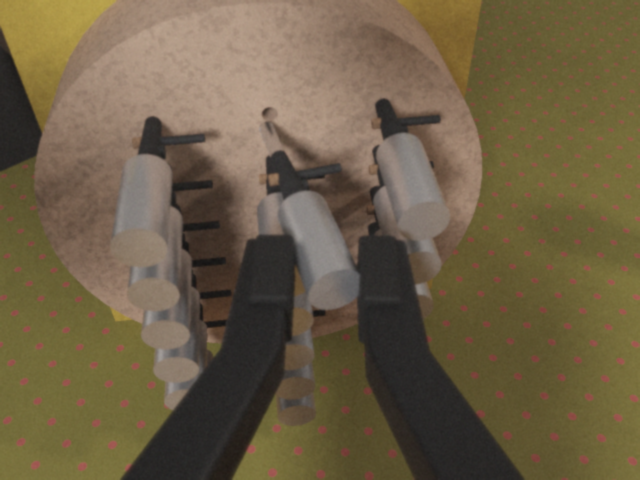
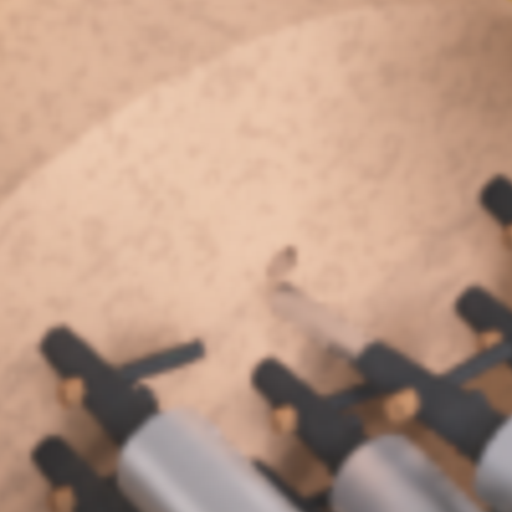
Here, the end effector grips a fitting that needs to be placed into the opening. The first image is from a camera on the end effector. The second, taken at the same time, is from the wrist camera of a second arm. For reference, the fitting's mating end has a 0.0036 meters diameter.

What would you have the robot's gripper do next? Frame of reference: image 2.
Tilt the fitting's rear end 7.7 degrees toward the bottom of the picture and 6.4 degrees toward the viewer, pivoting on its tip. Move the fitting 2.6 mm toward the top of the picture and 1.0 mm toward the viewer. Then guide it straight in.
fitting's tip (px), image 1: (265,127)
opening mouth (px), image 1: (269,113)
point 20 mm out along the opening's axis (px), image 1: (275,164)
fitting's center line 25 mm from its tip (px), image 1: (293,190)
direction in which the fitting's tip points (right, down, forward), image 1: [-0.29, -0.66, 0.69]
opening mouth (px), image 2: (282,263)
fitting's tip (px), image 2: (281,297)
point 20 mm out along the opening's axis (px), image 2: (397,371)
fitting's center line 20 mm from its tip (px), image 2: (421,393)
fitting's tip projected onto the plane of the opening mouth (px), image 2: (269,286)
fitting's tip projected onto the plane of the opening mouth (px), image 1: (265,122)
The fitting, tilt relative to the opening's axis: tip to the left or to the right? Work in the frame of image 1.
left
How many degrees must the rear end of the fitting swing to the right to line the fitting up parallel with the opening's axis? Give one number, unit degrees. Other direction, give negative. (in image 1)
-10.0
